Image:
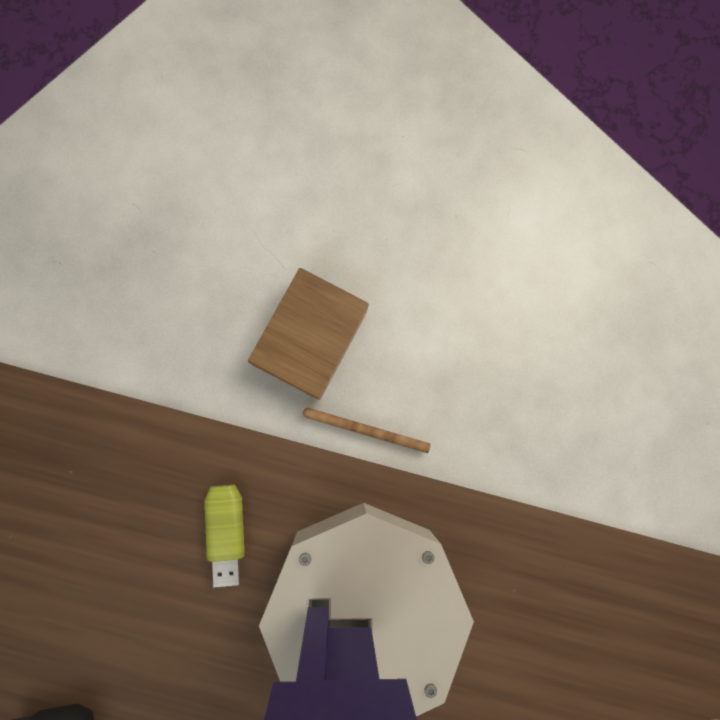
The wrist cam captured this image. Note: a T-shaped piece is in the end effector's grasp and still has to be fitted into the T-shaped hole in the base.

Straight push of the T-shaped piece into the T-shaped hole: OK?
Yes. It's lined up and straight, so push it straight in.
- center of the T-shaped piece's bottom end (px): (339, 639)
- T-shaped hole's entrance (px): (339, 632)
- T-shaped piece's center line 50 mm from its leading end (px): (339, 706)
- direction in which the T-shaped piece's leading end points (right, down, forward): [-0.04, 0.11, 0.99]
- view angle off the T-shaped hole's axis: 21°
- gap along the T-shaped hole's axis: 7.0 mm
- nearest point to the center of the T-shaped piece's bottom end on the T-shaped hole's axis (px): (339, 639)
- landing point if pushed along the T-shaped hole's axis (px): (339, 632)
